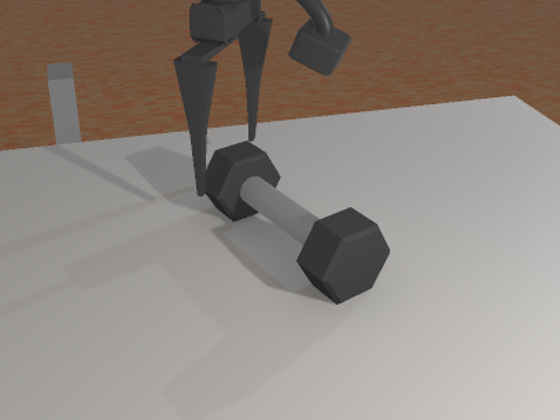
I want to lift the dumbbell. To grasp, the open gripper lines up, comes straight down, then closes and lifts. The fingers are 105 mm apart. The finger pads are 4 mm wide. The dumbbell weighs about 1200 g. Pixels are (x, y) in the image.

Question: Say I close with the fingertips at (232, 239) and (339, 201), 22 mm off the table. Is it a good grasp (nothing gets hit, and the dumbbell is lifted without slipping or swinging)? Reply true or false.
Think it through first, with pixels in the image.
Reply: Way in: clear.
The fingers overlap it by 19 mm from their tips.
Width at the pads: 23 mm
Once gripped, the pads press on it head-on.
Weight: about 1200 g
Center of mass: (287, 215), 3 mm horizontally from the middle of where it's gripped
The pads can hold that.
Answer: true
